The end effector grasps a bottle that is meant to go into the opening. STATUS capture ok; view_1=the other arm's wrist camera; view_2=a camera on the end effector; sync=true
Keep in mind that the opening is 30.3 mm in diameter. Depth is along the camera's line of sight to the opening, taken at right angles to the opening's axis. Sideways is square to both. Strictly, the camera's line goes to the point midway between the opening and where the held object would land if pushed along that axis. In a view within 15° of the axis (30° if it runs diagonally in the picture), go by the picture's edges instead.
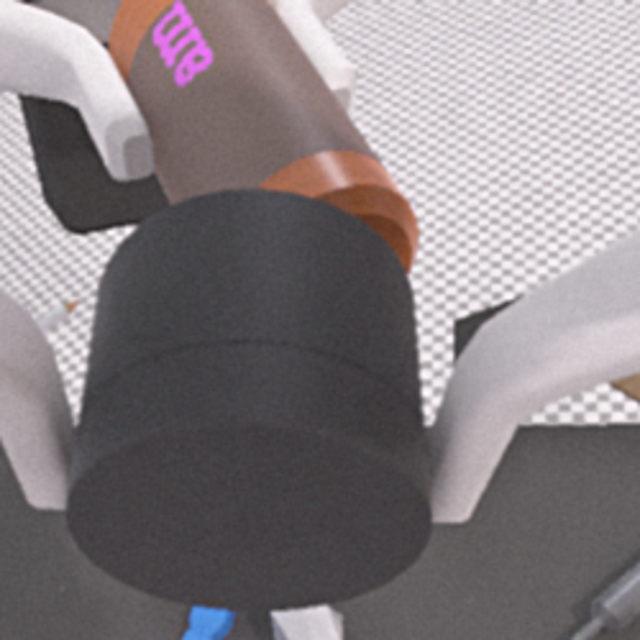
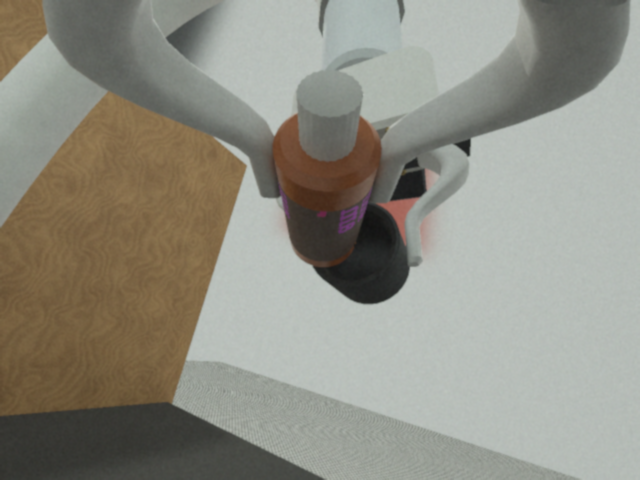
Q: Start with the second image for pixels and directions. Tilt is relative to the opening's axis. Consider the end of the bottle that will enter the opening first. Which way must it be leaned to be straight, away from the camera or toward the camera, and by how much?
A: Toward the camera, 15°
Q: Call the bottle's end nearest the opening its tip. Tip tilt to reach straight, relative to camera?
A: 15° toward the camera.
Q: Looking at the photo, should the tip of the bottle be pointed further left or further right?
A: It should be pointed further right.
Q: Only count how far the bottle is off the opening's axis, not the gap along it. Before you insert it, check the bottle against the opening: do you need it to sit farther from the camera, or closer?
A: Closer
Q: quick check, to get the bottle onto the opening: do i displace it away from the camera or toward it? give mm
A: toward the camera, 5.3 mm
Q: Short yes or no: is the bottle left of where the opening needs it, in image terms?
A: Yes
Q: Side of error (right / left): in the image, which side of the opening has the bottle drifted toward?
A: Left
